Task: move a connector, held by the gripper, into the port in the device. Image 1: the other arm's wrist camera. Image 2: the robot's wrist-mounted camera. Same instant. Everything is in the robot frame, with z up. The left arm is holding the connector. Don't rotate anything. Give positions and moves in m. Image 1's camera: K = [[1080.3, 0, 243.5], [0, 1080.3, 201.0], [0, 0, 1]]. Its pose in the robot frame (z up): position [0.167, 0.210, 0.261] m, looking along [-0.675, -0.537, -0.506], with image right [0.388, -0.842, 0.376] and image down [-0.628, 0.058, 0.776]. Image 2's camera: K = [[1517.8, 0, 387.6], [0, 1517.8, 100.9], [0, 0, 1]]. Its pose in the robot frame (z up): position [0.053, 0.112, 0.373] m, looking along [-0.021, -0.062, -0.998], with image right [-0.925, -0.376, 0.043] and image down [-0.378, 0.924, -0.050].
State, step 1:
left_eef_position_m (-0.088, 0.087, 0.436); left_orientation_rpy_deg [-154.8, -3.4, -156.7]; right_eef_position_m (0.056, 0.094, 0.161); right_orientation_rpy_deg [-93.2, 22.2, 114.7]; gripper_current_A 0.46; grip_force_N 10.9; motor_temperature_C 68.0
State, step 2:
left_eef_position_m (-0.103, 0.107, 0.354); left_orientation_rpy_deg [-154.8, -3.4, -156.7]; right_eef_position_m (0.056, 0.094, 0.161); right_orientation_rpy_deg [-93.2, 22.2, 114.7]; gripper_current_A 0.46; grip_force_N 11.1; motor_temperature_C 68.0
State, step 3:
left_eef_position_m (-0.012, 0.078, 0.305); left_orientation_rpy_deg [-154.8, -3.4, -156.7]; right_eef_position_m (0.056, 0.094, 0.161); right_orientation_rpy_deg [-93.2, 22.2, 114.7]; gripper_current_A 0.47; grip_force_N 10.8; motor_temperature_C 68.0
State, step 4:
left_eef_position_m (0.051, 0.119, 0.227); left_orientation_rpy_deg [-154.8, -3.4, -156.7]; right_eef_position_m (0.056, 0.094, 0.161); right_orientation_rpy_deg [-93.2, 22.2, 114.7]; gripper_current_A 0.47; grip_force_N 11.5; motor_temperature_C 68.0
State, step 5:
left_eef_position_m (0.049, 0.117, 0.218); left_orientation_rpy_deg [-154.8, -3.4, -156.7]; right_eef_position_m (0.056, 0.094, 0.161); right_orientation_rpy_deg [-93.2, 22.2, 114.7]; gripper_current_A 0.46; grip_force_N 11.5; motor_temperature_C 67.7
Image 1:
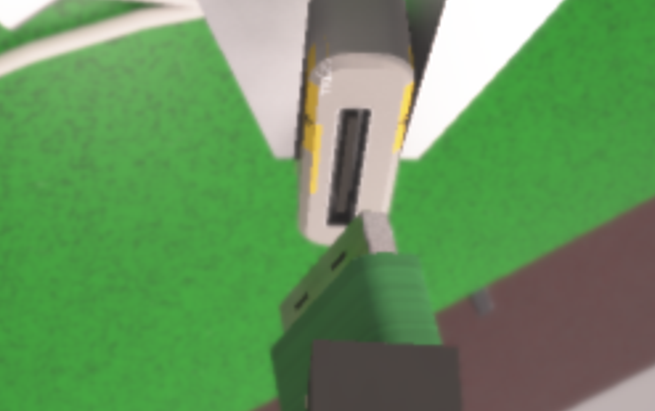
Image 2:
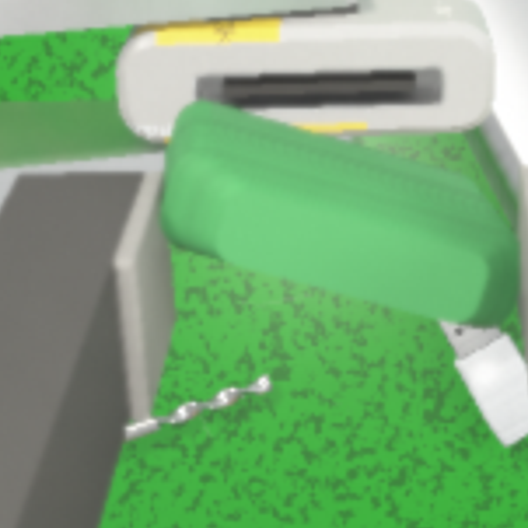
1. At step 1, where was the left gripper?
(-0.088, 0.087, 0.436)
